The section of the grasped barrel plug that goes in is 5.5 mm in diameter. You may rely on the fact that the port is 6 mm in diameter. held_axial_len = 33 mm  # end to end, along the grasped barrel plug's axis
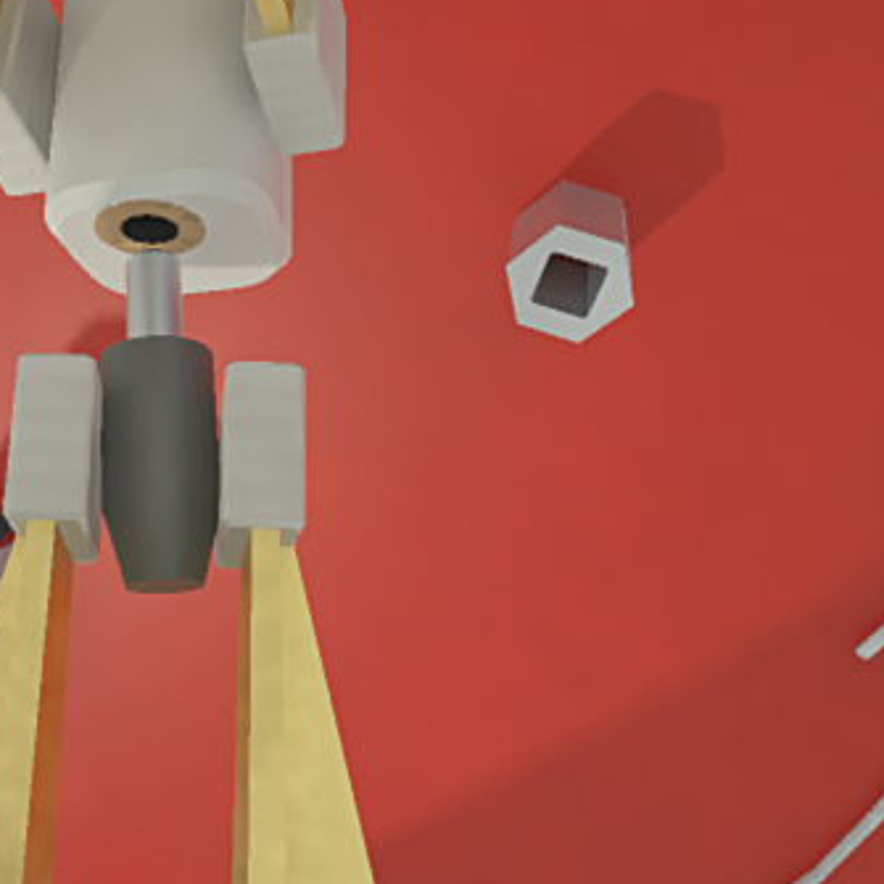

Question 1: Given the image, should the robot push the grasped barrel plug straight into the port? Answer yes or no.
No. Tilt the grasped barrel plug's tail end 5 degrees to the left, pivoting on its tip. Shift the grasped barrel plug 1.1 mm toward the viewer. Then guide it straight in.
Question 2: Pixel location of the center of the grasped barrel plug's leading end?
(152, 257)
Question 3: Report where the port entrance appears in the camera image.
(149, 229)
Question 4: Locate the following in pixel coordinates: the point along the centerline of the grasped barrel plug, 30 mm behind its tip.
(163, 553)
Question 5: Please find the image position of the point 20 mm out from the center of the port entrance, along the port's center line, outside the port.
(139, 418)
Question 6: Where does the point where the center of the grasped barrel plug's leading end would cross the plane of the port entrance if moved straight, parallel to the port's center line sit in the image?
(153, 235)
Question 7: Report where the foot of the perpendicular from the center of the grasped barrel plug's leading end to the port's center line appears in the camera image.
(148, 251)
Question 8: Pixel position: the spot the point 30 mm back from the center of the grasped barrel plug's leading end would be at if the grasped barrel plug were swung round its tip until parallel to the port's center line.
(136, 553)
